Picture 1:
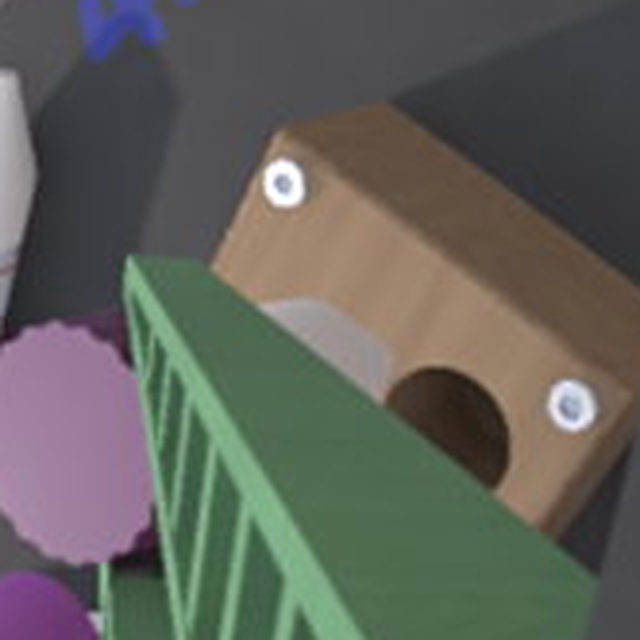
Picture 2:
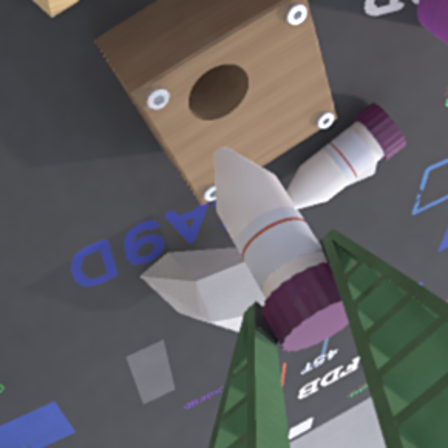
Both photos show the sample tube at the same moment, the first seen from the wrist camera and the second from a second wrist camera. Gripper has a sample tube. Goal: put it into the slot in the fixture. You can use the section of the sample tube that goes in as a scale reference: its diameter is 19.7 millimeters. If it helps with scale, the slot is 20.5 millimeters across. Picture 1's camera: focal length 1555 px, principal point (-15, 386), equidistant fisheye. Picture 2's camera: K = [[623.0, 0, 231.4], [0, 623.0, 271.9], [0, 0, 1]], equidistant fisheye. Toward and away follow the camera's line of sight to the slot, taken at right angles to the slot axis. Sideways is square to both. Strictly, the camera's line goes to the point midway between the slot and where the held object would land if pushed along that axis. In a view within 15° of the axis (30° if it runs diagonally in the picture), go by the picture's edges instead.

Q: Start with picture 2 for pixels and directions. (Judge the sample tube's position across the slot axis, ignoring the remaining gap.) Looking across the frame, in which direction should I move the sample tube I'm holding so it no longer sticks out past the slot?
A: To the right.

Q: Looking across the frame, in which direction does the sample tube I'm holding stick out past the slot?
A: To the left.

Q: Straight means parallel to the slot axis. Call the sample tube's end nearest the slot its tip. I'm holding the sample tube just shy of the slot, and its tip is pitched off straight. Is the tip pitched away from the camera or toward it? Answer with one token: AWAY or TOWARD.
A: TOWARD

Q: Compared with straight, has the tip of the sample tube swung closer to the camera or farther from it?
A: closer

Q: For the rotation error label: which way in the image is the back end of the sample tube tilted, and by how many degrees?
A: Left, 5°

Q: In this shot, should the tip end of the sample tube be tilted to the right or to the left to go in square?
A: It should be tilted to the left.

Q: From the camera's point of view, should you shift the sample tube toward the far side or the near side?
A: The near side

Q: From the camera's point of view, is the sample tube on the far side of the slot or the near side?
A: The far side
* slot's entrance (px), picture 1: (444, 438)
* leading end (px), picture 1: (377, 359)
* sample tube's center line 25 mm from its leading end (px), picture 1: (272, 388)
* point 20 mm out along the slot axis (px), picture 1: (376, 484)
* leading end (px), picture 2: (221, 152)
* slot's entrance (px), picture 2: (219, 92)
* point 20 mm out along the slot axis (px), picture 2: (252, 131)
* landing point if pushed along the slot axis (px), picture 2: (204, 131)
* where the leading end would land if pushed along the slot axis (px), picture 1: (414, 338)
